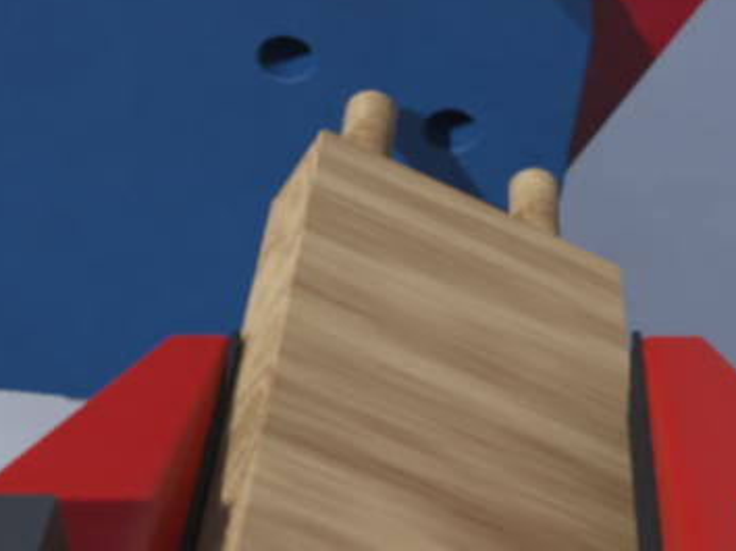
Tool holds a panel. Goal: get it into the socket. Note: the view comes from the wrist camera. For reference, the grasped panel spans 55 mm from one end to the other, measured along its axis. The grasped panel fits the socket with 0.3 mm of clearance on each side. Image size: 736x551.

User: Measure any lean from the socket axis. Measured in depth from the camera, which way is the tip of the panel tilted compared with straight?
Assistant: Away from the camera

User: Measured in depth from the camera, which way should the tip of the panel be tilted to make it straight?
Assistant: Toward the camera

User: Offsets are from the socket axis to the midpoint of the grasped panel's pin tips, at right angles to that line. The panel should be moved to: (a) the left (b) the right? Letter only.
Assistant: a

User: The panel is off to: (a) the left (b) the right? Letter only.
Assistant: b

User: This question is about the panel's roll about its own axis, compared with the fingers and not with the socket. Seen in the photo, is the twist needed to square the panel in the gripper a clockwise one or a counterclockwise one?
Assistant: It's a counterclockwise twist.

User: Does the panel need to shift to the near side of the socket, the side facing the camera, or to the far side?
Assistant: near

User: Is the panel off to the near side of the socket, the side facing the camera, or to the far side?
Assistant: far

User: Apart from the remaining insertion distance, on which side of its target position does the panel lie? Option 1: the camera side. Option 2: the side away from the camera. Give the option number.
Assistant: 2
